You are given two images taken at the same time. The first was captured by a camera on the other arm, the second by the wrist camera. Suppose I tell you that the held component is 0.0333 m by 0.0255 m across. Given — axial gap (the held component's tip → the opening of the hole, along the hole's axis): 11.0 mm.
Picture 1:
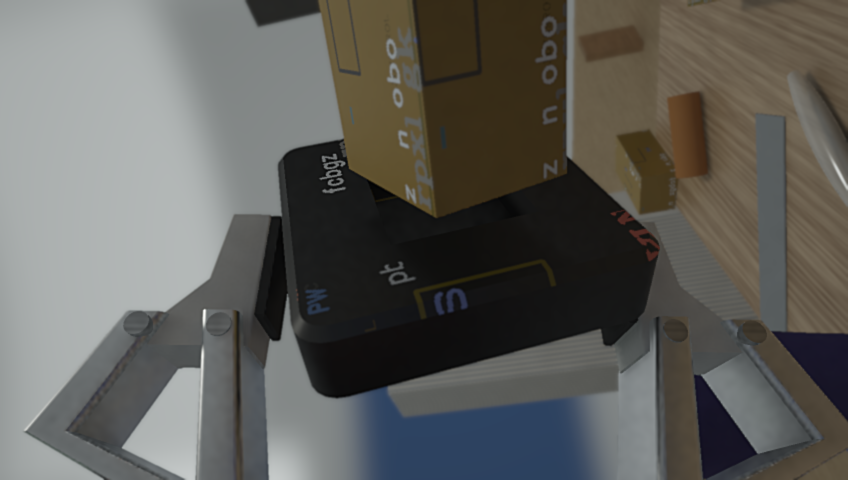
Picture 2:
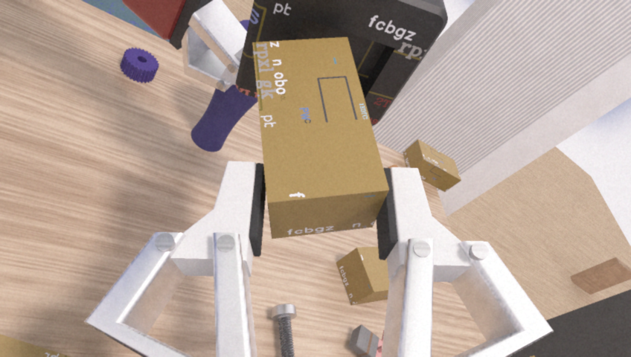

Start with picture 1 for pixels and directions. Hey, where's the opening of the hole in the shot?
(438, 181)
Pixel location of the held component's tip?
(448, 171)
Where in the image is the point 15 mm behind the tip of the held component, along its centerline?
(440, 87)
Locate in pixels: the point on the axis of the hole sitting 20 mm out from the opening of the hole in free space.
(432, 92)
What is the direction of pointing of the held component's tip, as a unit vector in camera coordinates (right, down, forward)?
[0.11, 0.89, 0.43]
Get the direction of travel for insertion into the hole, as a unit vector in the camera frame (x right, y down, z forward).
[0.08, 0.80, 0.60]
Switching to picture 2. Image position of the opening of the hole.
(336, 63)
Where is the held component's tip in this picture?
(299, 66)
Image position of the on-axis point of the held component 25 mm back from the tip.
(308, 118)
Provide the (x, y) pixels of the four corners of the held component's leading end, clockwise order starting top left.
(252, 42), (347, 36), (339, 87), (258, 93)
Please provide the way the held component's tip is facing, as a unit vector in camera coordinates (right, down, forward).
[-0.14, -0.85, 0.50]
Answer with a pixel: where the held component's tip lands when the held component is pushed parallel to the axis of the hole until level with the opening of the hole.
(301, 48)
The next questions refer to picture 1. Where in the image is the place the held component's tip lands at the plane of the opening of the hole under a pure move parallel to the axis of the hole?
(451, 221)
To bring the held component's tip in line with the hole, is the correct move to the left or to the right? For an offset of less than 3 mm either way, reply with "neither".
neither
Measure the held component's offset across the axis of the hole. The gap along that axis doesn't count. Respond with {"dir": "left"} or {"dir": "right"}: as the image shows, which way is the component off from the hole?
{"dir": "right"}
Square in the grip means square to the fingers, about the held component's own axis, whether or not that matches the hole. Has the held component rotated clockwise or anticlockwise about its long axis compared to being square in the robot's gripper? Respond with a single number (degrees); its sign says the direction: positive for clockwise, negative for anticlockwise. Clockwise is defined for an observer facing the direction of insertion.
0
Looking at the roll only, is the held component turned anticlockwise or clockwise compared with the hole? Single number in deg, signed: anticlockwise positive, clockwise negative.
16
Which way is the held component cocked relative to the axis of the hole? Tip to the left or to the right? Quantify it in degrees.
2° right
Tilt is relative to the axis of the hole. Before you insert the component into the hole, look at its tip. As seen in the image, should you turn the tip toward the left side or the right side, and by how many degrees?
The left side, 2 degrees
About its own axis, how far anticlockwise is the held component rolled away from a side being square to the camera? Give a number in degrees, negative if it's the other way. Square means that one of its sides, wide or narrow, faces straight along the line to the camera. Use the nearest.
31
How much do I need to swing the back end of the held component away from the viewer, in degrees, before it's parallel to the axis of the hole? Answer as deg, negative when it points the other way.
-11
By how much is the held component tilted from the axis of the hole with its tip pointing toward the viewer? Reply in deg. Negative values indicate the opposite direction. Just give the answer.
11
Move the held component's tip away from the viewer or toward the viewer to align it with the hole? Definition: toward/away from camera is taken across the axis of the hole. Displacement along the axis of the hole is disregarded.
Away
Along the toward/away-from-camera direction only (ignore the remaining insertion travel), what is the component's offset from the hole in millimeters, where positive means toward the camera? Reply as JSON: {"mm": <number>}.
{"mm": 15.5}
